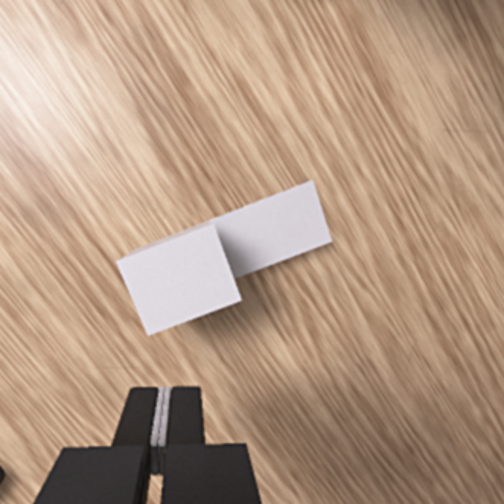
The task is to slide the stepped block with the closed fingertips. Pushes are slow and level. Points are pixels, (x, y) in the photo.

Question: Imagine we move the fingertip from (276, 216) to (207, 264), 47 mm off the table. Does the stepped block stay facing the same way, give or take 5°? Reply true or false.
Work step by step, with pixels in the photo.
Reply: In the photo, it goes mostly left.
The center of mass is at (198, 262). Projected to the push's height, it's at (199, 266).
The push's line passes through the center of mass.
Pushing left, through the center of mass, slides it with almost no turn.
Answer: true
